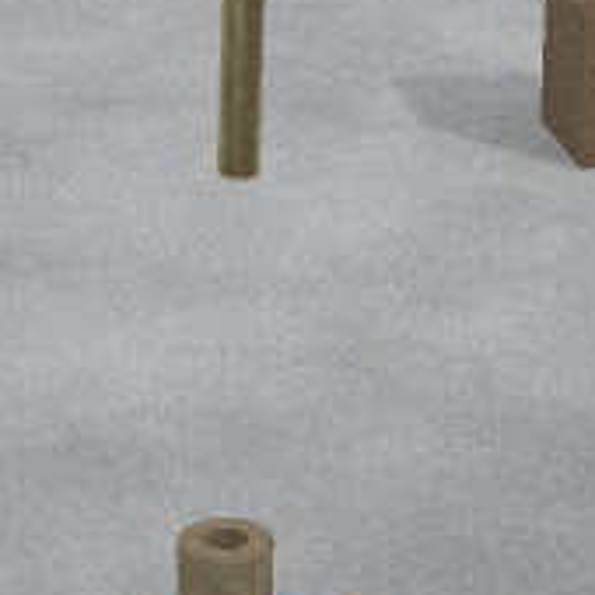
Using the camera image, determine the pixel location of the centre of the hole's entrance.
[225, 538]
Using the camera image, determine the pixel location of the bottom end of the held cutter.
[238, 177]
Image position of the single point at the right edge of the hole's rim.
[249, 538]
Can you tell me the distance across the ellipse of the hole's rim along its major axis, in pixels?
48 px
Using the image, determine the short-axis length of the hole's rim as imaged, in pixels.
22 px
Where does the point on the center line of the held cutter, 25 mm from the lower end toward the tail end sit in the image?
[242, 34]
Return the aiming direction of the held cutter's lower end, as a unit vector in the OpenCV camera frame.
[-0.04, 0.99, 0.12]
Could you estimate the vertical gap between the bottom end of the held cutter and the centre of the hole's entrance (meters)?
0.0689 m
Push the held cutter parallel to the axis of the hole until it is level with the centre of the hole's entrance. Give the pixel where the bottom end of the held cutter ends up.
[235, 538]
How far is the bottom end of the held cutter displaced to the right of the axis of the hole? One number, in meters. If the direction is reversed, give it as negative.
0.0018
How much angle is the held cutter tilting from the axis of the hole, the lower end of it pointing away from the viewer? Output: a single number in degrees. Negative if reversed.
-9
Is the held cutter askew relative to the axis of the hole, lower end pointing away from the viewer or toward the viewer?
toward
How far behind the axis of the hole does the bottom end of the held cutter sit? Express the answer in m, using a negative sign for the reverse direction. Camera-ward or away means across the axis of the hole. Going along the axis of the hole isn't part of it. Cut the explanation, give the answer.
0.0001
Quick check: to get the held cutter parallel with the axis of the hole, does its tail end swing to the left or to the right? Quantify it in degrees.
left, 1°
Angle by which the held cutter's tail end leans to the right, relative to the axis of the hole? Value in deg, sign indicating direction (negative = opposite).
1
